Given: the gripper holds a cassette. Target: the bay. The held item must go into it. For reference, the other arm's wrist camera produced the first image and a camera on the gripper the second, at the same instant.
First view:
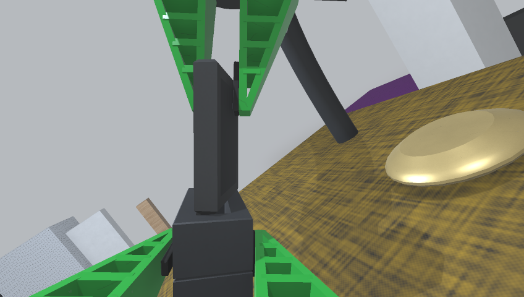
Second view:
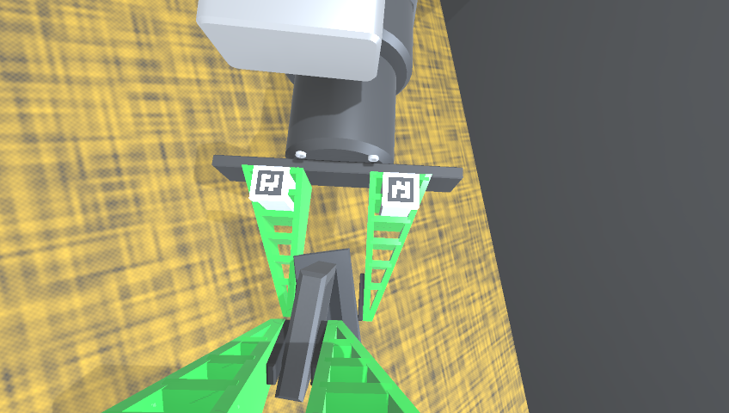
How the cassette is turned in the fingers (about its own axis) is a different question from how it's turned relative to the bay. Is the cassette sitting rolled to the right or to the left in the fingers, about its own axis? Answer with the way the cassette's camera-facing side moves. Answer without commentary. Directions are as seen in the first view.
Left

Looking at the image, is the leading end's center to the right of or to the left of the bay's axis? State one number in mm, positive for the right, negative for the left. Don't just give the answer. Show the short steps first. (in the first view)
Leading end at x=220, y=201, bay at x=213, y=199
Gap along the axis ≈ 0.4 mm
Pushed straight in, it lands at x=220, y=202
Its miss has a component of 6.9 px to the right
Scale that way ≈ 2.6 px/mm
Offset = 6.9 / 2.6 = 2.7 mm
Answer: 2.7

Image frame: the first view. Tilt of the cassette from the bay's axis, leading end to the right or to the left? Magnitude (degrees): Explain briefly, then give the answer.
Leading end at x=220, y=201
30 mm back along its center line: x=219, y=122
If it were straight, that would be at x=219, y=122
The difference has a component of 0.2 px to the right
At about 2.68 px/mm, that's 0.2 / 2.68 = 0.1 mm
Its tail end leans asin(0.1 / 30) = 0° that way
Answer: 0°

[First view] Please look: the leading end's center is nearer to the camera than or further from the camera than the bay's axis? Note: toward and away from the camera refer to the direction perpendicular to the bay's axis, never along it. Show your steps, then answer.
The first view: leading end at x=220, y=201, bay at x=213, y=199
The second view: leading end at x=320, y=302, bay at x=327, y=312
Let g be the gap along the axis, d the offset away from the first view's camera, and s the offset to the right in the first view
s ≈ 2.7 mm
In the first view it looks -0.7 mm out along the axis: 0.97 g + 0.25 d = -0.7
In the second view it looks -2.4 mm out along the axis: 0.21 g + 0.87 d + 0.45 s = -2.4
Solving: g = 0.4 mm, d = -4.2 mm
Answer: Nearer

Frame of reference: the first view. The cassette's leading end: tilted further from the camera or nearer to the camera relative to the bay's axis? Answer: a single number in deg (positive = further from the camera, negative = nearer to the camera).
0

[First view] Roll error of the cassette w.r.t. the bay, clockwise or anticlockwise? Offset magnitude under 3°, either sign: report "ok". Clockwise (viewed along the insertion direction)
Clockwise
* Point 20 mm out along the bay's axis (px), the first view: x=212, y=149
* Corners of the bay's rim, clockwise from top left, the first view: x=200, y=190, x=224, y=189, x=231, y=213, x=195, y=215
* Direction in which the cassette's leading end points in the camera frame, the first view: [-0.01, 1.00, 0.04]
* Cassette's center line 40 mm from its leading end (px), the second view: x=305, y=327
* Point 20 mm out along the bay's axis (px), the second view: x=323, y=324
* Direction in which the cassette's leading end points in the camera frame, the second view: [-0.03, 0.11, 0.99]
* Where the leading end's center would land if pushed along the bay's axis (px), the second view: x=320, y=302
